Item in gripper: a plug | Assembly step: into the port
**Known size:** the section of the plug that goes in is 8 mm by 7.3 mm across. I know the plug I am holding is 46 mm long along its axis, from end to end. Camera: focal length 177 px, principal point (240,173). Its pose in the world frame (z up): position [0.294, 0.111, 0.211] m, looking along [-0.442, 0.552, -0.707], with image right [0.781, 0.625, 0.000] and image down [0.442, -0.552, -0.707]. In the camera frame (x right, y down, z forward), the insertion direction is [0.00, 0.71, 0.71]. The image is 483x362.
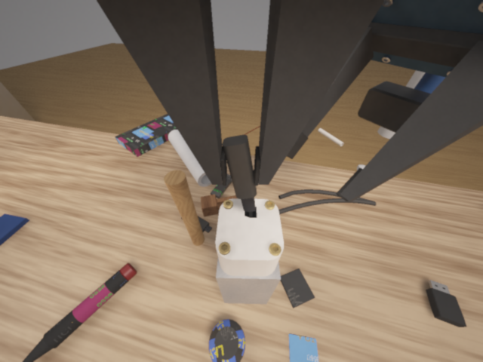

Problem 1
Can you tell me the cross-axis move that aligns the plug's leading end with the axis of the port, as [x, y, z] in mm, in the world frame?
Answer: [0.8, 0.4, 0.0]
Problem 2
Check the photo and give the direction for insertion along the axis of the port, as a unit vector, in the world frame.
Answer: [0.00, 0.00, -1.00]
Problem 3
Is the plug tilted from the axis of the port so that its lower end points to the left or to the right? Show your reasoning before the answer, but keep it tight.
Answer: Lower end at (249,207)
30 mm back along its center line: (241,167)
If it were straight, that would be at (251,172)
The difference has a component of 11.3 px to the left
At about 1.96 px/mm, that's 11.3 / 1.96 = 5.8 mm
Its rear end leans asin(5.8 / 30) = 11° that way, so its lower end points to the right
=> Right
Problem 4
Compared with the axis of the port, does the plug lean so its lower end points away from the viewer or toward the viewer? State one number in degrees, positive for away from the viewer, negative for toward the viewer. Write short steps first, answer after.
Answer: If it were straight, the plug would be seen about 34° from end-on
It's seen about 43° from end-on
Its rear end leans 43 - 34 = 9° away from the viewer, so its lower end points toward the viewer
=> -9
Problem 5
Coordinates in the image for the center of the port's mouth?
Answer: (250,212)
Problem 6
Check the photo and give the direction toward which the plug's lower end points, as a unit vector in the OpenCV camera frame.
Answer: [0.18, 0.80, 0.58]
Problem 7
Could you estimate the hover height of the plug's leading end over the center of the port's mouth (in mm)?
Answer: 5.2
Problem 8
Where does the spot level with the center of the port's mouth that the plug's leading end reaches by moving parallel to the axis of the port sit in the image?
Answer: (249,211)
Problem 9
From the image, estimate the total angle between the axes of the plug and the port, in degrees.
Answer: 14
